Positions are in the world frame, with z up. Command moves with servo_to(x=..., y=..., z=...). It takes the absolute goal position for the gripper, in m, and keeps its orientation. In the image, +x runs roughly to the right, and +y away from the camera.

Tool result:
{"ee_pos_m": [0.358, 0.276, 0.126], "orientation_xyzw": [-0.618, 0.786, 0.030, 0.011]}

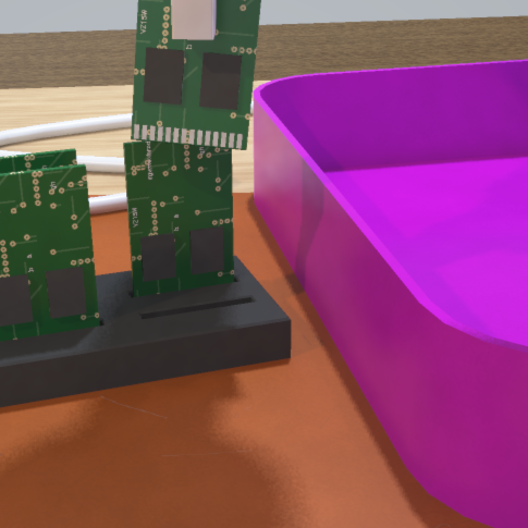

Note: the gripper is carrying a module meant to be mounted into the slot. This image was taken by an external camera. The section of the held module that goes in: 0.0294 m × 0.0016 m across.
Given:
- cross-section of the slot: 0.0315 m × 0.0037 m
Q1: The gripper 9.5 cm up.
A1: servo_to(x=0.358, y=0.276, z=0.221)

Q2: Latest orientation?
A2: [-0.618, 0.786, 0.030, 0.011]

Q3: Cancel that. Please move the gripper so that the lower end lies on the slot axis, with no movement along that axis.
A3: servo_to(x=0.359, y=0.274, z=0.126)
